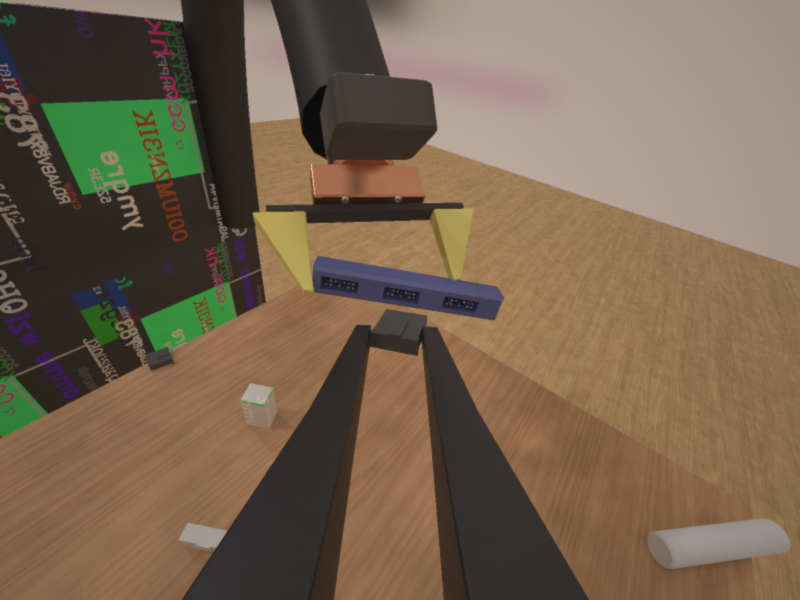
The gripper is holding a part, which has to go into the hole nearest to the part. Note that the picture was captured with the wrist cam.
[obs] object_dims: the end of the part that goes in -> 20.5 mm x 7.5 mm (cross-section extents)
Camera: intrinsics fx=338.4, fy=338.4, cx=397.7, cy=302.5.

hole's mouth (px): (401, 295)
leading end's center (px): (406, 318)
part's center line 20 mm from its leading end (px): (394, 341)
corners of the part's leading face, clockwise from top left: (386, 308), (427, 315), (426, 328), (386, 321)
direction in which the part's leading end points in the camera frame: [0.28, -0.46, 0.84]
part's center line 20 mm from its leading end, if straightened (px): (409, 343)
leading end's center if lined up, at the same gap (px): (404, 325)
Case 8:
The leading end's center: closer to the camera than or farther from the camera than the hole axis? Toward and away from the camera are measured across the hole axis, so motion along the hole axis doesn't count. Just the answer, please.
closer
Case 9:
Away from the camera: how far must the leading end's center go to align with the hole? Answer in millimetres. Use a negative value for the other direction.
+4.1
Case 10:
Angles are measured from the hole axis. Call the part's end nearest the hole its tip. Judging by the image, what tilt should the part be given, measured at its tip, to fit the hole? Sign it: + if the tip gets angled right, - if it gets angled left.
-18°
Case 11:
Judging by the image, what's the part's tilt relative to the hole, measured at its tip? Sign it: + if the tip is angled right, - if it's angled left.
18°
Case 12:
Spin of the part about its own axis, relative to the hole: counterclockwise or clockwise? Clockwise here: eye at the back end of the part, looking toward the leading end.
counterclockwise
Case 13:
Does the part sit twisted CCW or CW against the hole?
It sits twisted 10° CCW.
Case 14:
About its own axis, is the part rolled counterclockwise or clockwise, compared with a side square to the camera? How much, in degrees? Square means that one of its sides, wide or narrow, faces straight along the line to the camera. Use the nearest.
counterclockwise, 21°
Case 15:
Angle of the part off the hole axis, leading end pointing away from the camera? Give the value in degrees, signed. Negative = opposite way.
+3
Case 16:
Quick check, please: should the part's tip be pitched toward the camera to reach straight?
Yes
